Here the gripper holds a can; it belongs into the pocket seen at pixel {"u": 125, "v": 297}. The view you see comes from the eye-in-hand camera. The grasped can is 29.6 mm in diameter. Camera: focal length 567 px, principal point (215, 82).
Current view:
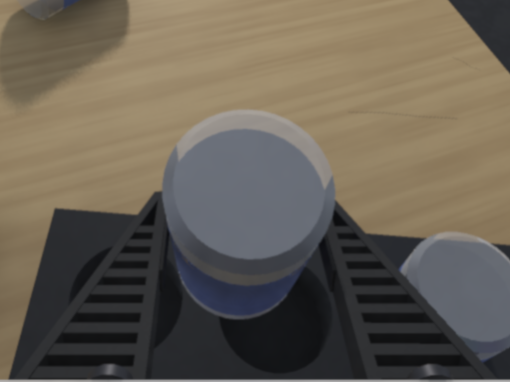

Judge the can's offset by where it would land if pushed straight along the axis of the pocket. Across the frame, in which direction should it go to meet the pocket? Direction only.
left

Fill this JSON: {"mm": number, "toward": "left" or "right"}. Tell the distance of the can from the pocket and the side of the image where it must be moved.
{"mm": 30.7, "toward": "left"}

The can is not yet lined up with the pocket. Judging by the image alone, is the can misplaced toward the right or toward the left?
Toward the right

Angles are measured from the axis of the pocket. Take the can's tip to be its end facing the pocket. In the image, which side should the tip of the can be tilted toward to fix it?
Left

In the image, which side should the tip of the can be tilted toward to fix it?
Left

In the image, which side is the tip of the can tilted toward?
Right

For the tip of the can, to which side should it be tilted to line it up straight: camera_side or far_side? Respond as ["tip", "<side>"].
["tip", "camera_side"]

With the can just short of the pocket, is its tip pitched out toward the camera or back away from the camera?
Back away from the camera

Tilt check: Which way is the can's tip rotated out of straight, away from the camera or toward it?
The tip is rotated 7° away from the camera.

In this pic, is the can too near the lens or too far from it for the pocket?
Too near

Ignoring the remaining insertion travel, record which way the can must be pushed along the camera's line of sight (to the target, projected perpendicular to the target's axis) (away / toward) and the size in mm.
Away, 5.2 mm

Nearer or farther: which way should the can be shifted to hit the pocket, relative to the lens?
Farther
